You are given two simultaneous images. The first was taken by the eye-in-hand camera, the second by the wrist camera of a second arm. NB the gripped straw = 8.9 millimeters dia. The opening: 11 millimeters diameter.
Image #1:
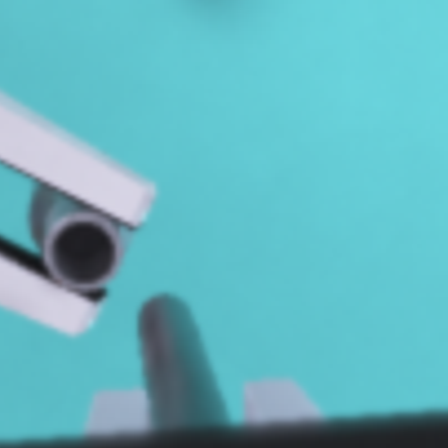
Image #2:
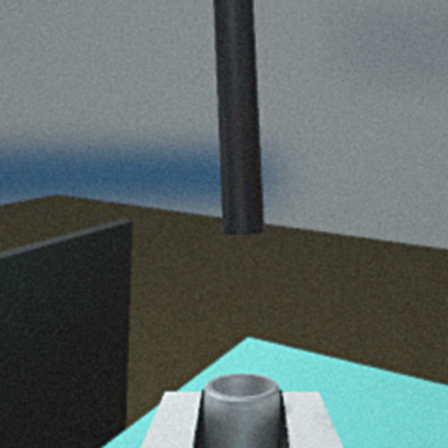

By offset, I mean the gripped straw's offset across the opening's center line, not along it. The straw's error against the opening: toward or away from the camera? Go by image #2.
Away
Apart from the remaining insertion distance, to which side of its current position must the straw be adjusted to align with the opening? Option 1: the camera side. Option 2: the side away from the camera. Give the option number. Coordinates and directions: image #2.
1
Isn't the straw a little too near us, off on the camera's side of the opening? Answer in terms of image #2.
No
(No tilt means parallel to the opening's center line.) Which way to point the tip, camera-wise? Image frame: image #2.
Toward the camera.
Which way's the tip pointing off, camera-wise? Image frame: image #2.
Away from the camera.
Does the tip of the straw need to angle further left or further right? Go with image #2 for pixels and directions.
Further left
